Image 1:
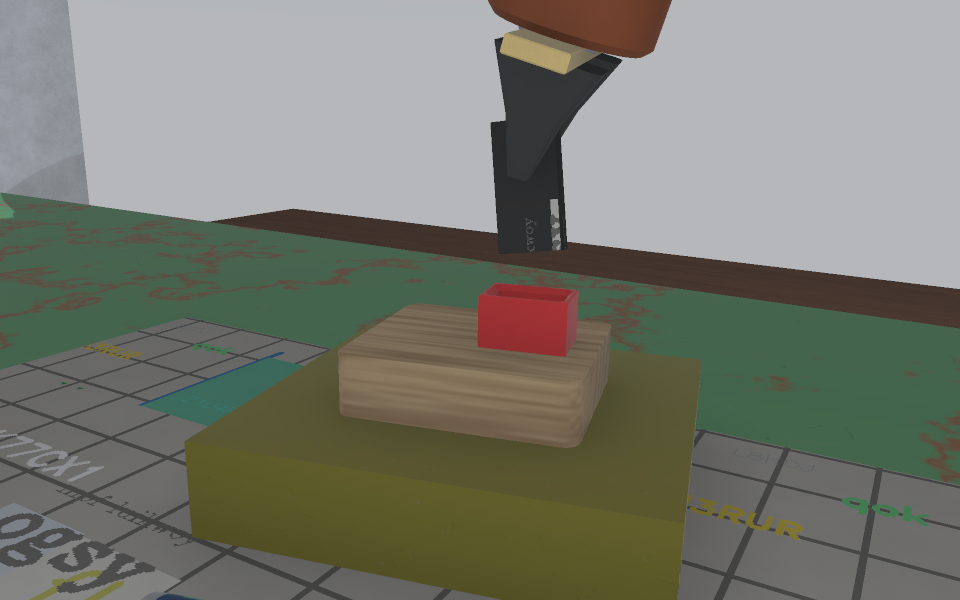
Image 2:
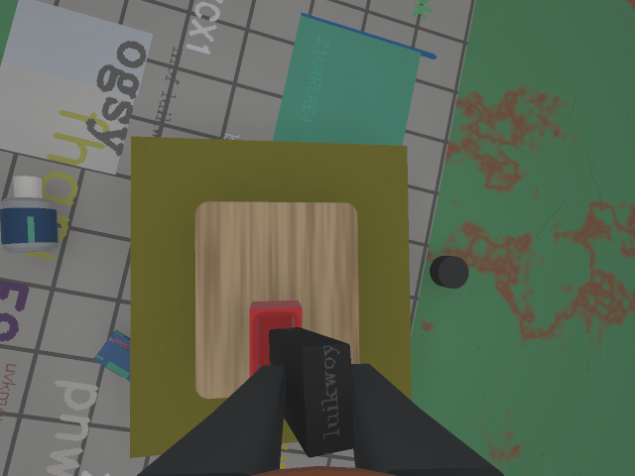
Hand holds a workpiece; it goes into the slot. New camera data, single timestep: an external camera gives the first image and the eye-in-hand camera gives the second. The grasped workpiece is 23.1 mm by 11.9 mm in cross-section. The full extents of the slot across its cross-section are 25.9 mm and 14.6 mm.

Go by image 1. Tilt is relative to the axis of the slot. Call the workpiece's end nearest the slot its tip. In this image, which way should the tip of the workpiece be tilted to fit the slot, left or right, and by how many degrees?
Left, 6 degrees
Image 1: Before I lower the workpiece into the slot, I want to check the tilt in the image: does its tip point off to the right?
Yes
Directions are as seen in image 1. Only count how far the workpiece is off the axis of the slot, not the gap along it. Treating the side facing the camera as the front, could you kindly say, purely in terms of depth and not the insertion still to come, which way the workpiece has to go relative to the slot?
Toward the front
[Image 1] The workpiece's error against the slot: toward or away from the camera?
Away
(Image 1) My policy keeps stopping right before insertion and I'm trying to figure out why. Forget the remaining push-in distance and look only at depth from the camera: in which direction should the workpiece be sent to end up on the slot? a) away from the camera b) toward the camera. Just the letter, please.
b
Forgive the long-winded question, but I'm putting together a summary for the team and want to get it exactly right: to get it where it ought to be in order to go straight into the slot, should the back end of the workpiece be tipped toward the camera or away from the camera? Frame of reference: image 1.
Toward
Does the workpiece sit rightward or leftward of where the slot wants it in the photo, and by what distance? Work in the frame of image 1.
Rightward, 0.9 mm
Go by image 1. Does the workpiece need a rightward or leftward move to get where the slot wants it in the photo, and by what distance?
Leftward, 0.9 mm
